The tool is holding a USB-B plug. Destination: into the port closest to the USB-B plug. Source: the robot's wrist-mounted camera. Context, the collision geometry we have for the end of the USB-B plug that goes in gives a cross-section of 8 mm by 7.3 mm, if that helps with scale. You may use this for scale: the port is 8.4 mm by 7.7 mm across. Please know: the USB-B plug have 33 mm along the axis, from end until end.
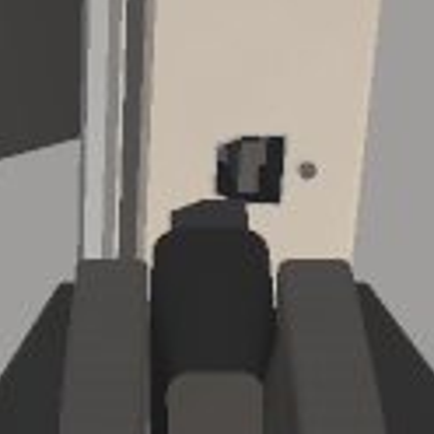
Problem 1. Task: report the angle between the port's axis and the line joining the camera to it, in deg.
24 degrees
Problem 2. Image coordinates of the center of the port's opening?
(249, 170)
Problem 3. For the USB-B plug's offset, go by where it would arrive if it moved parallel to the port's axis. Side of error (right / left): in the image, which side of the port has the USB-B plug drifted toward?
Left
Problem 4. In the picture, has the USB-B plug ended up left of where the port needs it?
Yes
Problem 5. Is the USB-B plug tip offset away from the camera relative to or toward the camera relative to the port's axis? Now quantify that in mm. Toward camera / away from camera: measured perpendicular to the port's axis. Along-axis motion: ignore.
Toward, 7 mm
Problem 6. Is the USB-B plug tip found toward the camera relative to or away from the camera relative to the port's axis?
Toward
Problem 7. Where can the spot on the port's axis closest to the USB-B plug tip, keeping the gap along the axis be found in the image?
(286, 274)
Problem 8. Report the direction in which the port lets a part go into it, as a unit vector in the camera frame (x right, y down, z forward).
[-0.07, -0.45, 0.89]
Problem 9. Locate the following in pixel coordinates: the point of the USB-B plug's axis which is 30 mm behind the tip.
(213, 407)
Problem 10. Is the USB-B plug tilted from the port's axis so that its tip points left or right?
Right
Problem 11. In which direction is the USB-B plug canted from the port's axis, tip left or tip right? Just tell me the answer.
Right
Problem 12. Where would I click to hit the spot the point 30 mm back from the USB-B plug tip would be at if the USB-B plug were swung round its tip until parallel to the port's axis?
(249, 398)
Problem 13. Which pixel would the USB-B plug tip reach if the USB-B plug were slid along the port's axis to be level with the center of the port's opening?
(181, 135)
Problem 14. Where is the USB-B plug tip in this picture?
(207, 236)
